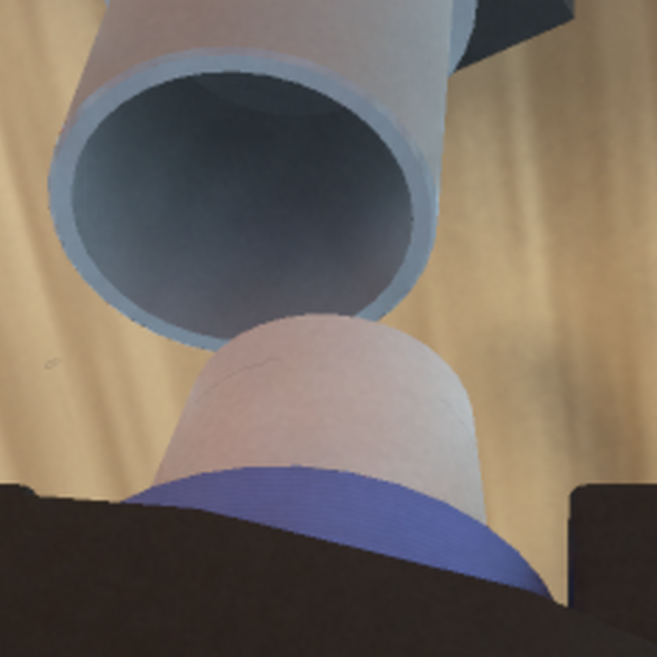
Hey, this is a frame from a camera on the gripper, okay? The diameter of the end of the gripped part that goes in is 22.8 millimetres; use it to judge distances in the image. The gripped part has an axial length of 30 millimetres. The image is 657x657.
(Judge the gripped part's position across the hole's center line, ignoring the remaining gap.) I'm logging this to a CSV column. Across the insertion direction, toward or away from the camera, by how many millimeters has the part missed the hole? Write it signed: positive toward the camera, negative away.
-9.1
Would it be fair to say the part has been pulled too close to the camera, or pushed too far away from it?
pushed
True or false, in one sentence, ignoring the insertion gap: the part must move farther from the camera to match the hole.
False, it must not move farther from the camera.
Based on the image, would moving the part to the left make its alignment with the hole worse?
No
